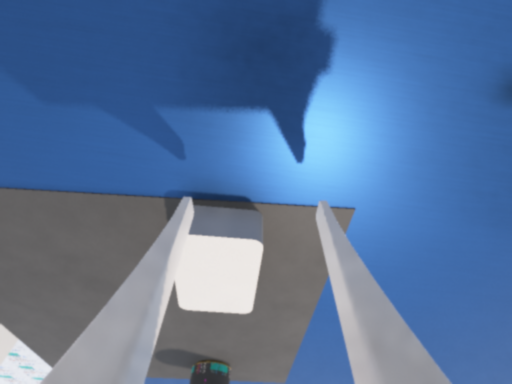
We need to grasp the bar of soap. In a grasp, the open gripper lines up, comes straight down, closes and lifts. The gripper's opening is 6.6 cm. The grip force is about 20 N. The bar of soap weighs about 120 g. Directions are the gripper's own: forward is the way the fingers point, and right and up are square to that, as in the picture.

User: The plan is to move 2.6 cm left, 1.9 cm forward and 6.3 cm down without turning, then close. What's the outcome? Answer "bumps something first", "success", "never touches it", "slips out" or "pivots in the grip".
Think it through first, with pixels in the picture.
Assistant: Open fingertips: (173, 251) and (262, 254)
Their height above the table: 1.2 cm
Way in: clear.
The fingers overlap it by 1.5 cm from their tips.
Width at the pads: 5.9 cm
Once gripped, the pads press on it head-on.
Weight: about 120 g
Center of mass: (218, 264), 1.1 cm horizontally from the middle of where it's gripped
The pads can hold that.
Answer: success
